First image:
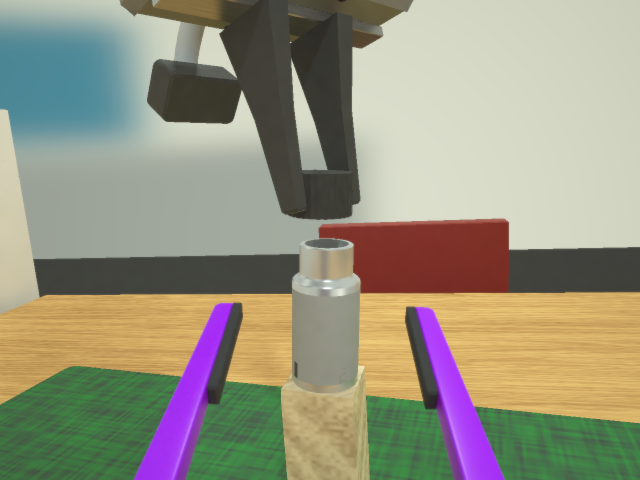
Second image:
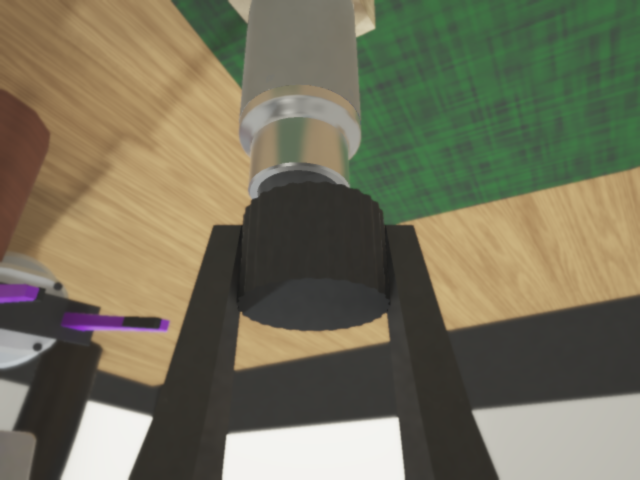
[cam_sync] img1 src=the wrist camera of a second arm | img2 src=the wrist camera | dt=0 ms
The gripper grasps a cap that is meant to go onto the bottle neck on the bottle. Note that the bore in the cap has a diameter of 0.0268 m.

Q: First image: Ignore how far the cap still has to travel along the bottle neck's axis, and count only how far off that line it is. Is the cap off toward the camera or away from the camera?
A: away from the camera
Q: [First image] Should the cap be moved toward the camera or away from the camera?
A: toward the camera
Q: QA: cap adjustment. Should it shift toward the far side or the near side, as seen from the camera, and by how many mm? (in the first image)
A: Near side, 8.3 mm
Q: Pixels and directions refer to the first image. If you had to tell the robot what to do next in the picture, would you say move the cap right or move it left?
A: I'd say move it right.
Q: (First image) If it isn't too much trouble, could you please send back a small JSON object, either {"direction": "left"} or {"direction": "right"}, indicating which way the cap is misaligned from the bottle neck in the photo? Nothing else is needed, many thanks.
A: {"direction": "left"}
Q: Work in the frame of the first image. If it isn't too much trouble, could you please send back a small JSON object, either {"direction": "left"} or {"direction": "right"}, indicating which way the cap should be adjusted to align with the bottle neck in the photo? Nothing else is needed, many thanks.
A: {"direction": "right"}
